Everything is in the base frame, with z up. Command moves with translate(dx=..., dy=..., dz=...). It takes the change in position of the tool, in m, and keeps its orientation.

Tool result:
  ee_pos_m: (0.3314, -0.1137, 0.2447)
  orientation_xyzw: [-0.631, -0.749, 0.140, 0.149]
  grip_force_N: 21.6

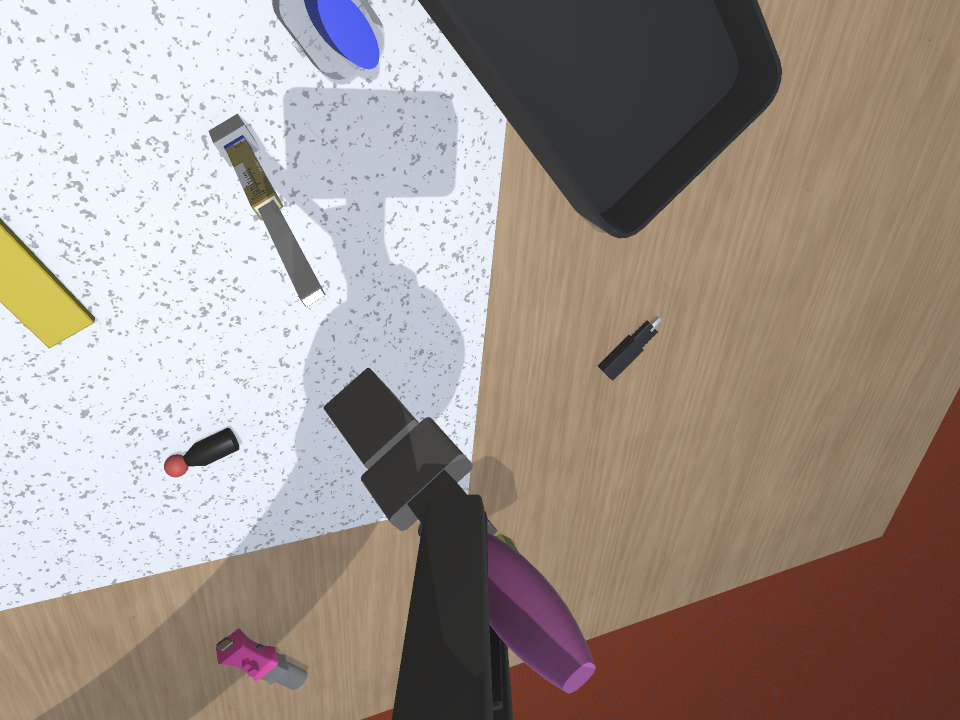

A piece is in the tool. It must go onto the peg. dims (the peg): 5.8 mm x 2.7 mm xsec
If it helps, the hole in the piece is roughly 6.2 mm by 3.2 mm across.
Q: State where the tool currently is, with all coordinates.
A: (0.3314, -0.1137, 0.2447)
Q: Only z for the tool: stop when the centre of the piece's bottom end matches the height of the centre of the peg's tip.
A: translate(dx=0.0000, dy=0.0000, dz=-0.0440)
